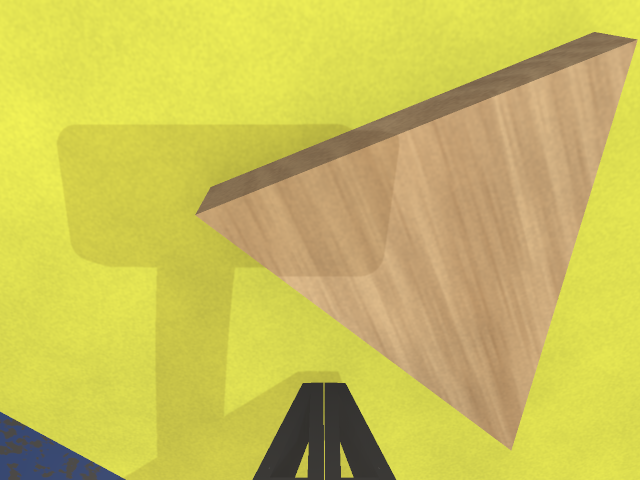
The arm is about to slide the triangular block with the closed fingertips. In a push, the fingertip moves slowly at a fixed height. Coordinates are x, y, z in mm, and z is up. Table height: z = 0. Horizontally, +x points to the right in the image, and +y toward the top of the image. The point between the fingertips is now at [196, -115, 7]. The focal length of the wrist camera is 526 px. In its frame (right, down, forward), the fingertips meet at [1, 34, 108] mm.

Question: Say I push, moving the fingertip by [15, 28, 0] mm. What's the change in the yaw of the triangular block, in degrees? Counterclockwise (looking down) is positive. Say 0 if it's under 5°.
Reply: 0
